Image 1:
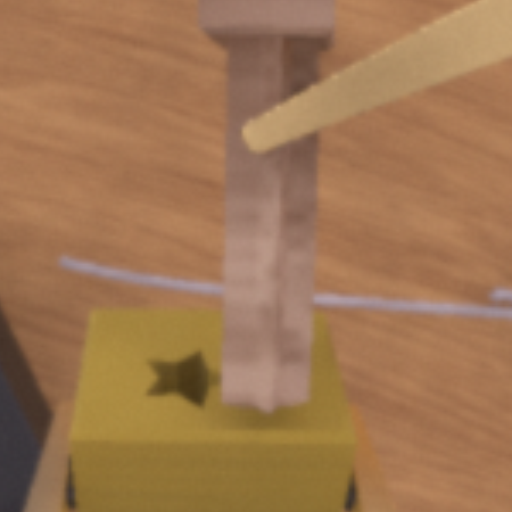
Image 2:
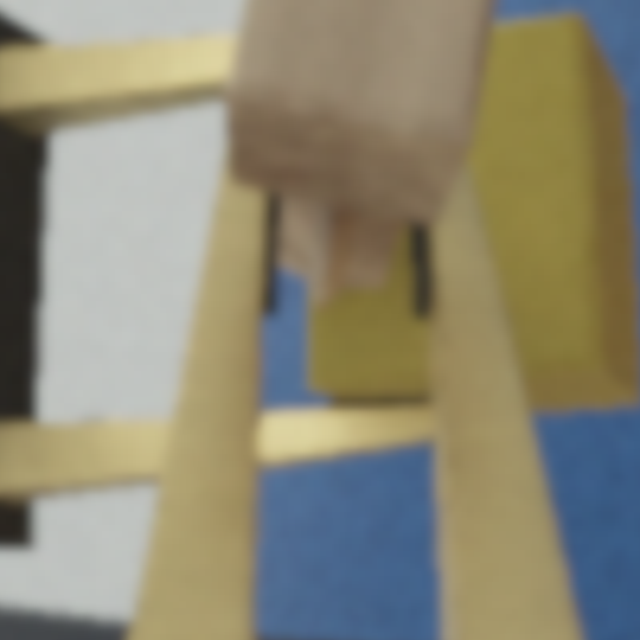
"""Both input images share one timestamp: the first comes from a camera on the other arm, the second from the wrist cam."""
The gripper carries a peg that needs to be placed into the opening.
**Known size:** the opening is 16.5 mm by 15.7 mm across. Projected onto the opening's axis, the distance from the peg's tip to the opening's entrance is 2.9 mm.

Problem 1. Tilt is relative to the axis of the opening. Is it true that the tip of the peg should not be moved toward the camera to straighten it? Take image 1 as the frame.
Yes

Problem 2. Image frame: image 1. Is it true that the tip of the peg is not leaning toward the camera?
No

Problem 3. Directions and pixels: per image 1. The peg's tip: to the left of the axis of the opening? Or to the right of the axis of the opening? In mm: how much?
Right, 13 mm

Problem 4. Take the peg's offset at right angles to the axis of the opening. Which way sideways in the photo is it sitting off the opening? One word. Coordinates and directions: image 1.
right

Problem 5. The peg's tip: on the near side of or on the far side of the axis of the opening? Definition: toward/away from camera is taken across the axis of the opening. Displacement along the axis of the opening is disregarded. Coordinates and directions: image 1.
Near side

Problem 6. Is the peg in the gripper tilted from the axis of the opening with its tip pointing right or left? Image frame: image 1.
Right

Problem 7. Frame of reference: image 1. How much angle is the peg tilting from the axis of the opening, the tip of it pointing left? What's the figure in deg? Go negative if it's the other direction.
-1.8

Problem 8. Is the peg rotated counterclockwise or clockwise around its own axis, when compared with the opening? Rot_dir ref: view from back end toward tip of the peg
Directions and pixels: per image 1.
Clockwise

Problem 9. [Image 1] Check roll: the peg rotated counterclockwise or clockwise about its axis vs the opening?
Clockwise
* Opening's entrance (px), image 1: (186, 377)
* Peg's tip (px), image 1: (262, 402)
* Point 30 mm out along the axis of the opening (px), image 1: (189, 219)
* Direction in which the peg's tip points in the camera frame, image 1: [0.00, 0.96, 0.29]
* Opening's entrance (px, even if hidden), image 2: (412, 166)
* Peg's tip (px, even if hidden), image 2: (331, 260)
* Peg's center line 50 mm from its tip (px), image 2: (350, 132)
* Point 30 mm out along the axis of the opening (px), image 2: (333, 90)
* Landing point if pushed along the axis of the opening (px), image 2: (338, 265)
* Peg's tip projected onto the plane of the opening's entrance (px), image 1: (260, 416)
